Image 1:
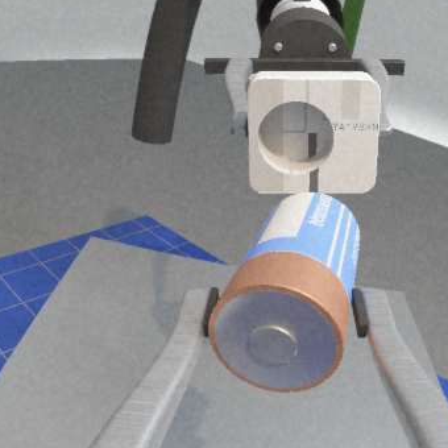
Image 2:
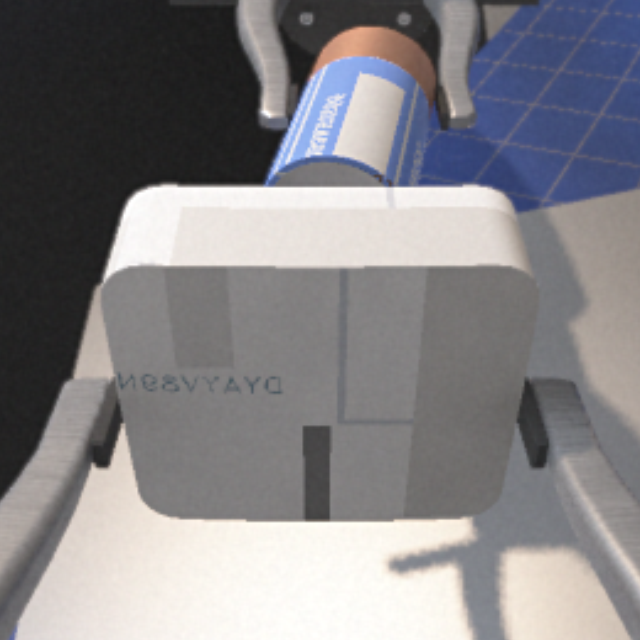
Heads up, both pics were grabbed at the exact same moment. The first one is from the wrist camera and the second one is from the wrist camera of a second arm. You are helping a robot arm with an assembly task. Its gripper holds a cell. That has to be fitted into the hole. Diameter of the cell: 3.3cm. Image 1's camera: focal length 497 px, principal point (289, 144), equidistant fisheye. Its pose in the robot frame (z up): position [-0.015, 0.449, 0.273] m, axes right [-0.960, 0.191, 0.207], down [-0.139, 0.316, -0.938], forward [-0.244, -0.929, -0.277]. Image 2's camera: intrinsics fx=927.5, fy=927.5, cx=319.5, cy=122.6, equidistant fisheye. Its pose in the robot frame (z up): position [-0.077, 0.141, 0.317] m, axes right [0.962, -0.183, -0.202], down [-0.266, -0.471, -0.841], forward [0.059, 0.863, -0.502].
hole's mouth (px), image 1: (295, 138)
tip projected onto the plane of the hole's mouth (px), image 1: (306, 176)
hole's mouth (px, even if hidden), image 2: (369, 327)
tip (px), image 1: (312, 236)

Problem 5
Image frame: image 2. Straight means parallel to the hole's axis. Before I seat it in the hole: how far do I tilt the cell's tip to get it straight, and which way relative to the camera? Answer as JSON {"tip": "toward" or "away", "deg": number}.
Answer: {"tip": "toward", "deg": 2.9}
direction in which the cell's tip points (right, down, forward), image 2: [-0.20, 0.53, -0.83]
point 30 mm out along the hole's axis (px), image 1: (297, 162)
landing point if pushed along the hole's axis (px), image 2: (337, 405)
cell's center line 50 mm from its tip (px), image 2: (369, 101)
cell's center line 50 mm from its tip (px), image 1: (283, 317)
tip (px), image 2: (333, 218)

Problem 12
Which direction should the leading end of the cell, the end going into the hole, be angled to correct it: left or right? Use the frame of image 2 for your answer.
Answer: right

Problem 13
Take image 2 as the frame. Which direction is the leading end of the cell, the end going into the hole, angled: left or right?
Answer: left
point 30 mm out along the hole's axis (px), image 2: (362, 218)
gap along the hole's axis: 55.3 mm

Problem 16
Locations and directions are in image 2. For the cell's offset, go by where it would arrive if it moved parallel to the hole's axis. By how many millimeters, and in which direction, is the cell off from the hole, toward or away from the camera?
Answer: 17.5 mm away from the camera

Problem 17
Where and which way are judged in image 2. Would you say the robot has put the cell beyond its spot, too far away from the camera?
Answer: Yes
